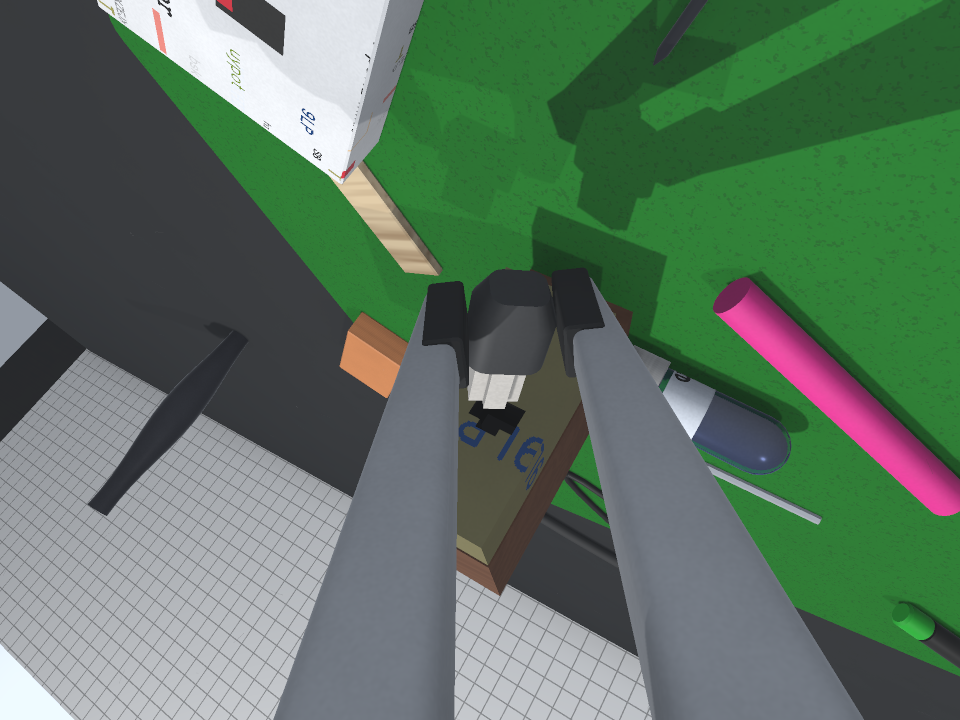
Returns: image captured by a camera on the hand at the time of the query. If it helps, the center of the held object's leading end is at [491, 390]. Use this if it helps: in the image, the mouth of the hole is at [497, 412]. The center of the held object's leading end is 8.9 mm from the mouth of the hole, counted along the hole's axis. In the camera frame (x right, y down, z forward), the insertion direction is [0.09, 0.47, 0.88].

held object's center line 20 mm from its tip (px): [506, 335]
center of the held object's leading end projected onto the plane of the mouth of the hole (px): [494, 405]
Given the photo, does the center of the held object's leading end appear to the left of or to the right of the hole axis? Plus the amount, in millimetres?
0.3 mm left
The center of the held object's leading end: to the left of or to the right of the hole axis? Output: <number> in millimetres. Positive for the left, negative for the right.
+0.3
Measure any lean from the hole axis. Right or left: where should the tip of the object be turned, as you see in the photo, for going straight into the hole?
right
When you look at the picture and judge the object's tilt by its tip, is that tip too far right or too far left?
The tip is too far left.
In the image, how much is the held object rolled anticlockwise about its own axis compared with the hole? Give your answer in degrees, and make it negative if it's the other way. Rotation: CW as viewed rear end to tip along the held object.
+34.3
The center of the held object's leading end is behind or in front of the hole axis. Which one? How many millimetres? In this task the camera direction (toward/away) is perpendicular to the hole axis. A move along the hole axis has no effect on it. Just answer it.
1.8 mm behind
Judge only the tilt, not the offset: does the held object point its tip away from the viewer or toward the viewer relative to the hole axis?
toward
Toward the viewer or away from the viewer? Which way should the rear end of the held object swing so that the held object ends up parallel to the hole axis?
toward
